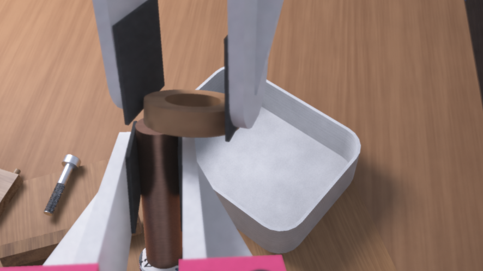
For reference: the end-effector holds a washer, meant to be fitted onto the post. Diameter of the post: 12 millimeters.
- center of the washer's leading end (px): (192, 123)
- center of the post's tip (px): (156, 124)
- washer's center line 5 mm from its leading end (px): (192, 104)
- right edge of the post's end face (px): (178, 123)
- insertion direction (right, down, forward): [-0.01, 0.87, 0.49]
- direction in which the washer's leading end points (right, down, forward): [-0.06, 0.95, 0.30]
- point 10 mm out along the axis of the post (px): (154, 92)
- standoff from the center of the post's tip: 6.2 mm
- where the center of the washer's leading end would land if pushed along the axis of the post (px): (192, 144)
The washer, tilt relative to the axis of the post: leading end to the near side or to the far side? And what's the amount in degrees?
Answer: near side, 11 degrees
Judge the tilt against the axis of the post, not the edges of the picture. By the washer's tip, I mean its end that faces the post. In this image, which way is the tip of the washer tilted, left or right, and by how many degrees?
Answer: Left, 4 degrees
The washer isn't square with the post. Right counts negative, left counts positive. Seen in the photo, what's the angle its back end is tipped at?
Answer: -4°
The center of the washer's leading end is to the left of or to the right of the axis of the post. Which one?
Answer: right
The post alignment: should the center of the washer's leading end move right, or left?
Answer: left
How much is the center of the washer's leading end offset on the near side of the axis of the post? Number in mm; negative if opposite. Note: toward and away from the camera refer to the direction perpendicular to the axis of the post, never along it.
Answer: 12.2
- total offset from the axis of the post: 15.5 mm
